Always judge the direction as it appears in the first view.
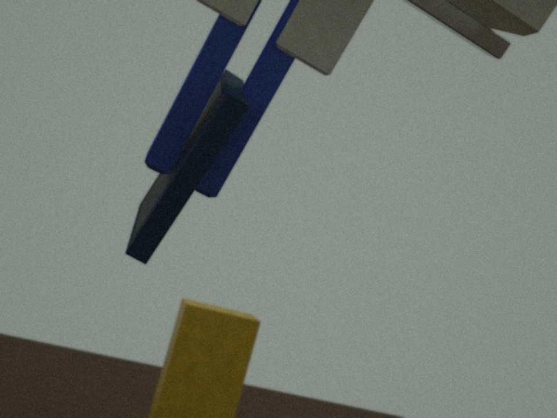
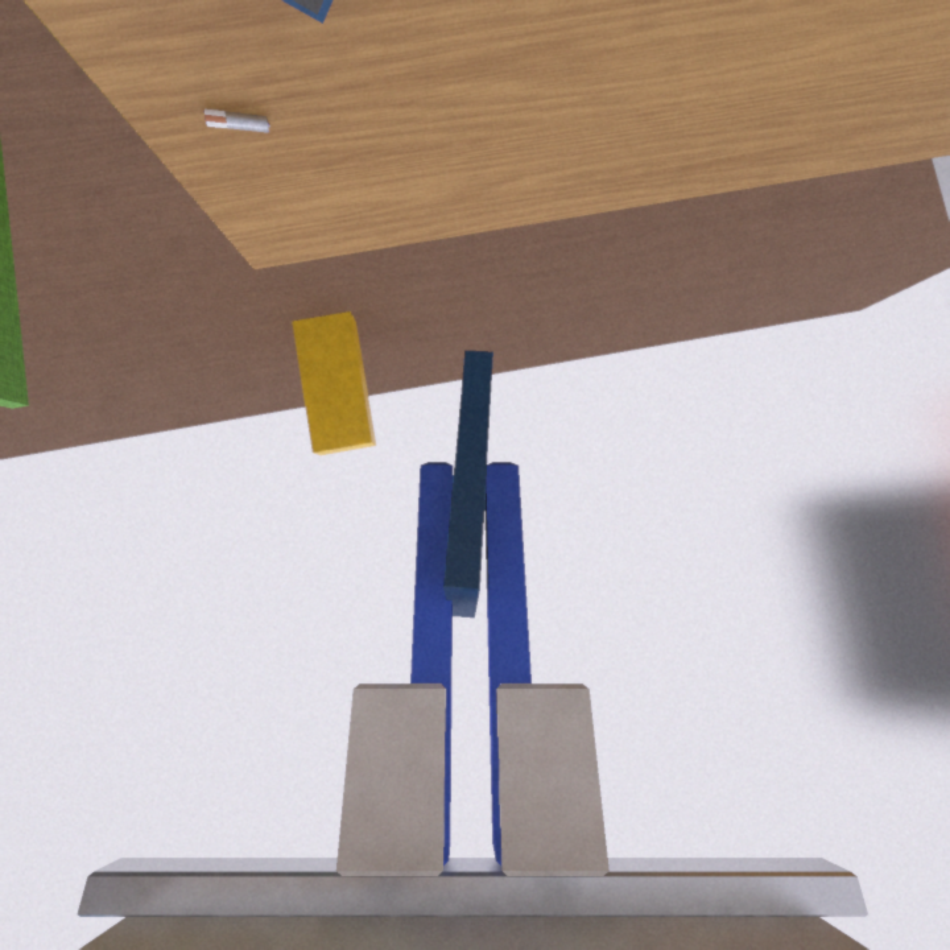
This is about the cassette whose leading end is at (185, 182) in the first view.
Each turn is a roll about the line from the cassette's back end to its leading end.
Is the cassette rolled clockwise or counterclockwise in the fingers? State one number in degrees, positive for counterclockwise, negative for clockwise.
-4

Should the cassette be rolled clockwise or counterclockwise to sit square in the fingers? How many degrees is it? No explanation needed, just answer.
4° counterclockwise

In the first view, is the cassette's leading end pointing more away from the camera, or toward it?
toward

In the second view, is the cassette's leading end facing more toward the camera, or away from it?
toward
